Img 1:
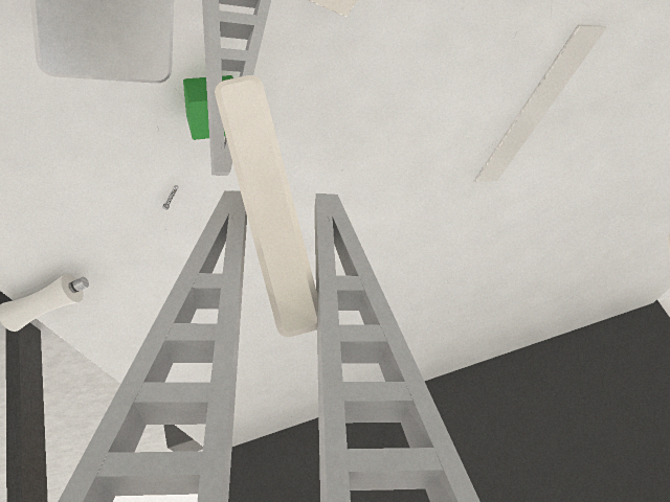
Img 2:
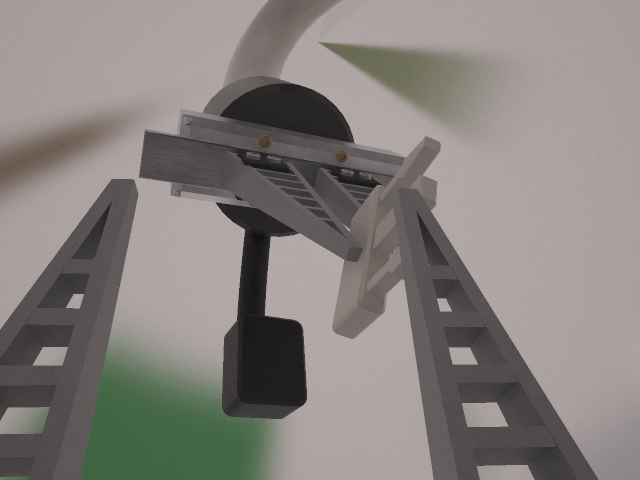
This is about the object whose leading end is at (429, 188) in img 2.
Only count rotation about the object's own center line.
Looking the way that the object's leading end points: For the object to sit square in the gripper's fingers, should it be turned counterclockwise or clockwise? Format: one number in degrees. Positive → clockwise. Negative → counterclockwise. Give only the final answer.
16
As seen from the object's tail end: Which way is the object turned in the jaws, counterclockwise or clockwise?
counterclockwise
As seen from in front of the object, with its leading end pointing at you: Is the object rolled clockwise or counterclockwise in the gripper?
clockwise
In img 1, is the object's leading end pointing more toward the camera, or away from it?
away
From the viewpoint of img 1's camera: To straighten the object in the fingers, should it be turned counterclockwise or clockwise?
clockwise
